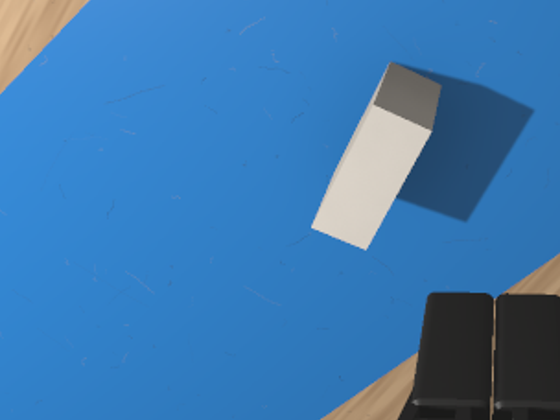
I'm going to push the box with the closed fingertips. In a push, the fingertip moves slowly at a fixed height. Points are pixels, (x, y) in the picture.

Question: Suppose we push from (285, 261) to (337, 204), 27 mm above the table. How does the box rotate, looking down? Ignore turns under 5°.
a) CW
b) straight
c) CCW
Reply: b
